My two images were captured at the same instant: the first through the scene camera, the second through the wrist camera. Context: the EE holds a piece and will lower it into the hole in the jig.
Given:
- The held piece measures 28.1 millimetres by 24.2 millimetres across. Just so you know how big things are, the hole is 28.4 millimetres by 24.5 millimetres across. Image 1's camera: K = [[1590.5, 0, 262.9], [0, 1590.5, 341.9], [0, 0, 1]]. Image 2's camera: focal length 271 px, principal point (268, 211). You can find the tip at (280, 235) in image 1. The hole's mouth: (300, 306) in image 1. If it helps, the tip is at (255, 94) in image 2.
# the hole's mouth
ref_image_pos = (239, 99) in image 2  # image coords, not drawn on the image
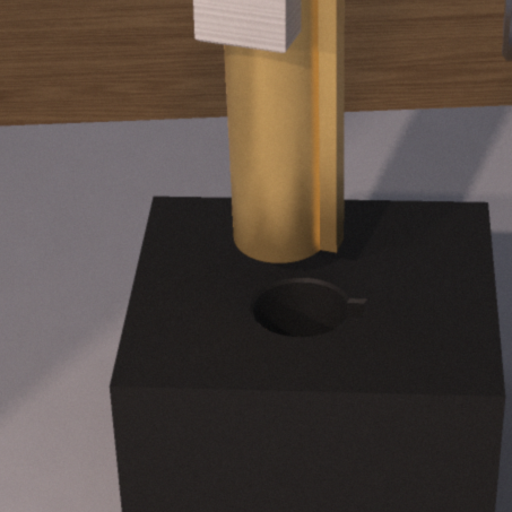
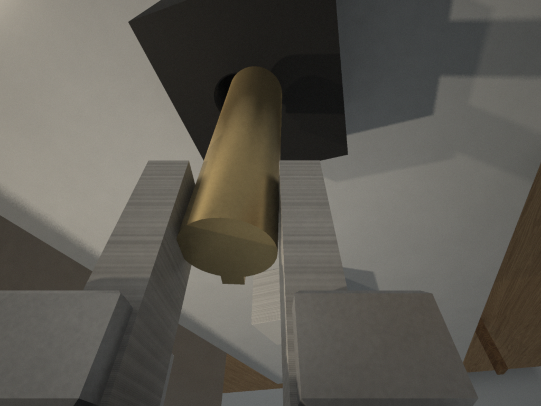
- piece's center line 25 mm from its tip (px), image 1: (278, 152)
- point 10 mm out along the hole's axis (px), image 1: (300, 274)
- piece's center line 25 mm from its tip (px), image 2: (250, 121)
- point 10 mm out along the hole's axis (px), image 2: (237, 107)
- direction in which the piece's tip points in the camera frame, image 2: [0.05, -0.73, 0.69]
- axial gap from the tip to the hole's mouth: 14 mm
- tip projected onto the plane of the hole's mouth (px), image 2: (256, 82)
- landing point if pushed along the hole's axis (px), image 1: (281, 280)
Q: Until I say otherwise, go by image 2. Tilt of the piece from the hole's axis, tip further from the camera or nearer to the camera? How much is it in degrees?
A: 1° nearer
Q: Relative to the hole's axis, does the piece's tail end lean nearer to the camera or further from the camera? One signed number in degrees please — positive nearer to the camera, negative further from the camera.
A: -1
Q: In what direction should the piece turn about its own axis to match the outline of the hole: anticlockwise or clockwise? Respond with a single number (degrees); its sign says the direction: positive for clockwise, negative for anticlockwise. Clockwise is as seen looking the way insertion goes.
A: -16
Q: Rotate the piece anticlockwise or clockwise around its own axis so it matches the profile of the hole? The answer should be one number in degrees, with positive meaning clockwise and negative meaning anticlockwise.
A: -16
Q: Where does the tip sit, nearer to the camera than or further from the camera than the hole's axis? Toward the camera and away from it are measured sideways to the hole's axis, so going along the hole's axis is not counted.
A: nearer
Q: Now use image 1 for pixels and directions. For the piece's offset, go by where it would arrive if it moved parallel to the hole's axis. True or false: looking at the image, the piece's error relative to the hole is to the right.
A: False
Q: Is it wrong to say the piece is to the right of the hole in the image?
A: Yes
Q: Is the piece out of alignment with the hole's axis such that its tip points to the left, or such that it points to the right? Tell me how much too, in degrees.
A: 1° right
